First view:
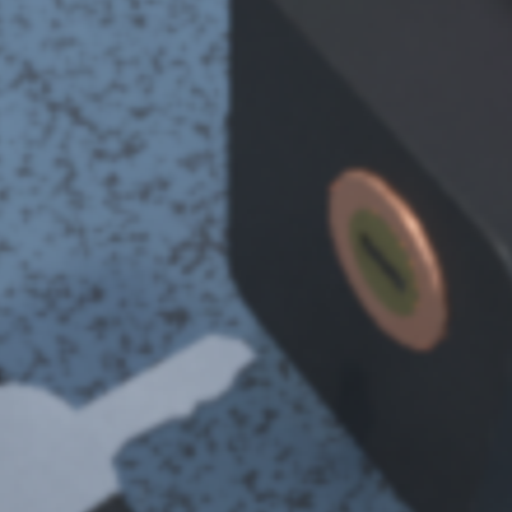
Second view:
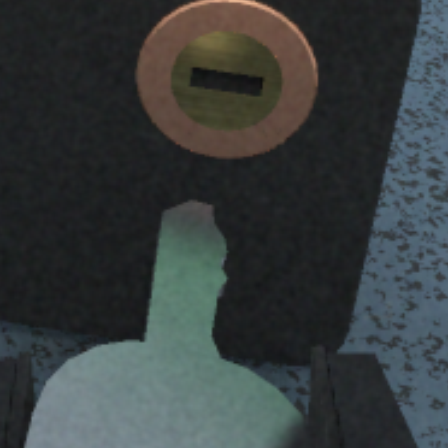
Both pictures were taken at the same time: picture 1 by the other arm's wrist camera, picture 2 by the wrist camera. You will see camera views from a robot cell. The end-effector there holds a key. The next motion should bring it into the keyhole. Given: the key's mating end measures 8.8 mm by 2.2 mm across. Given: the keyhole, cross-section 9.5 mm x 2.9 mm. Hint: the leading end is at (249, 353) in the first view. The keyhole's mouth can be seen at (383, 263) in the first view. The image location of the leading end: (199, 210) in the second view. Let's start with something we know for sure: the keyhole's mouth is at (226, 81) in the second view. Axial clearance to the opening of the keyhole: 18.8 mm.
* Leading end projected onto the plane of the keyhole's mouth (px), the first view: (371, 289)
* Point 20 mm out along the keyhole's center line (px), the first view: (249, 333)
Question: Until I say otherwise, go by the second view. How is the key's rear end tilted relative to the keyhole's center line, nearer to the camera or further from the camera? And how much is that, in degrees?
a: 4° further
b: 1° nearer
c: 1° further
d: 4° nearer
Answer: a
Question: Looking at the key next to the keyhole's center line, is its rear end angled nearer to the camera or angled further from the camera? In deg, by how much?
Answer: Further, 4°
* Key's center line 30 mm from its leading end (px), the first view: (44, 471)
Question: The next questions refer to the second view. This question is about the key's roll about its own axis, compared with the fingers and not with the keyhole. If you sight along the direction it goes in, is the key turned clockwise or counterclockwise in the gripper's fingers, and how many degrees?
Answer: Clockwise, 13 degrees
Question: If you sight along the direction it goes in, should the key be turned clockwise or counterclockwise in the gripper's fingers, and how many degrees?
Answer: Counterclockwise, 13 degrees
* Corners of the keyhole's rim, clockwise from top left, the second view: (192, 66), (263, 77), (260, 96), (189, 86)
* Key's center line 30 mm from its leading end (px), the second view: (179, 423)
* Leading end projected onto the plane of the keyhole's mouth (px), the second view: (206, 125)
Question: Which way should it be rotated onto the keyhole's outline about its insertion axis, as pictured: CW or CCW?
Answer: CCW
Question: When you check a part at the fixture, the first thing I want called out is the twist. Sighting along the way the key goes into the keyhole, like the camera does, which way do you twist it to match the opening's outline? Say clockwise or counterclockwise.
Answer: counterclockwise
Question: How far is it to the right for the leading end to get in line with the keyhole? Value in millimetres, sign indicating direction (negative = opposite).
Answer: 2.2
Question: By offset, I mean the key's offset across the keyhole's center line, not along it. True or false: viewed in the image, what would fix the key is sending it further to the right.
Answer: True
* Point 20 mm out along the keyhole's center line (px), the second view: (222, 167)
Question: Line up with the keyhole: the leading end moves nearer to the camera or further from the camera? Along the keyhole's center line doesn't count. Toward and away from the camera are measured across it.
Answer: Nearer
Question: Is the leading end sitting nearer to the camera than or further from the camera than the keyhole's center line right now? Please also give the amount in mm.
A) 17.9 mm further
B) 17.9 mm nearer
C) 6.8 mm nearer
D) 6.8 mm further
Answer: D
